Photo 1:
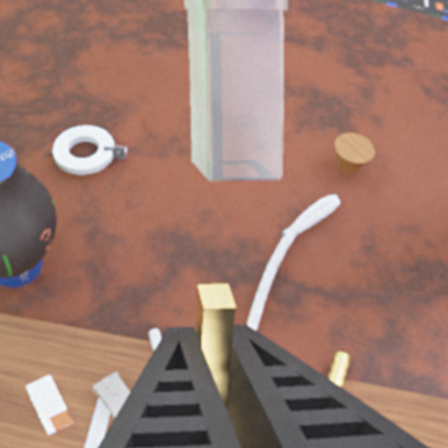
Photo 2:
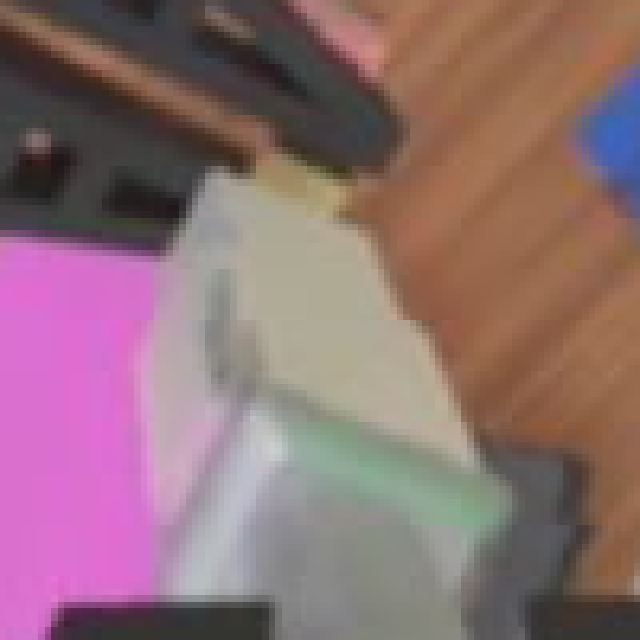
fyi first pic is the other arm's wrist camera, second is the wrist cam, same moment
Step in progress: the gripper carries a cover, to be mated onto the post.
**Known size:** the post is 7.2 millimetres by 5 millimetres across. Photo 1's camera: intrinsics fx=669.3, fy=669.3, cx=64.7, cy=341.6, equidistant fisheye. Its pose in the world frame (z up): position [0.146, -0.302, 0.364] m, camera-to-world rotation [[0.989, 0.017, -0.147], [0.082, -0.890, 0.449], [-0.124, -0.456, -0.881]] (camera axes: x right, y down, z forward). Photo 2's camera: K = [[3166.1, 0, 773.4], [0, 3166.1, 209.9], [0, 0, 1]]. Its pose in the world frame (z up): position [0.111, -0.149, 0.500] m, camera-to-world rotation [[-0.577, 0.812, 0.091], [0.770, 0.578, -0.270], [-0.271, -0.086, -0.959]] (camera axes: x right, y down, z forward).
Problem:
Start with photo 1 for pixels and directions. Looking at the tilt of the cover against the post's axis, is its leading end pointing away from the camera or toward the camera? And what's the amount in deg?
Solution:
toward, 7°
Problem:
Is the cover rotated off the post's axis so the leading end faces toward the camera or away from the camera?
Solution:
toward
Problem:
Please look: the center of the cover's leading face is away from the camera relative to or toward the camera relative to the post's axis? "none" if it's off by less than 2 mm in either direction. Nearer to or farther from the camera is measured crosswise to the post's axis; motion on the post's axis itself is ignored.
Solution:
none
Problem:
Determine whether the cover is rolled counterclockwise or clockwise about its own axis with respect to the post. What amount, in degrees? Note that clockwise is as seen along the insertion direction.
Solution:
counterclockwise, 3°
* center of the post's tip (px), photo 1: (216, 295)
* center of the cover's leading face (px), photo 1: (235, 170)
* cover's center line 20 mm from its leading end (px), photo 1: (234, 31)
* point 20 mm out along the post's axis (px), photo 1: (222, 179)
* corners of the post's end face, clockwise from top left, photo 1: (198, 285), (227, 284), (235, 307), (204, 308)
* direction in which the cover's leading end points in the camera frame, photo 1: [0.07, 0.88, 0.47]
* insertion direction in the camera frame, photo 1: [0.07, 0.82, 0.57]
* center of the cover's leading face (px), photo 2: (261, 265)
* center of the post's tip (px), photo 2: (294, 194)
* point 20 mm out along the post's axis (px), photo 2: (285, 247)
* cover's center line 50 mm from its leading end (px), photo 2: (321, 493)
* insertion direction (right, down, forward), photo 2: [-0.11, -0.19, 0.97]
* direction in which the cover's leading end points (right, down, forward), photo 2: [-0.22, -0.24, 0.94]
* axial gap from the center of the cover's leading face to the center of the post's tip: 21.8 mm
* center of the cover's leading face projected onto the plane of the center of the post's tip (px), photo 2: (273, 207)
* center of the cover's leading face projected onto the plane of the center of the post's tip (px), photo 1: (227, 298)
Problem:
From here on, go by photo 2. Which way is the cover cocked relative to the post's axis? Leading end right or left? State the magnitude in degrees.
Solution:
left, 6°
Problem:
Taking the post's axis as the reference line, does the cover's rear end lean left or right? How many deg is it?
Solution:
right, 6°
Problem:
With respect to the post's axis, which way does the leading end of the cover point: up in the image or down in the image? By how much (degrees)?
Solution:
up, 3°
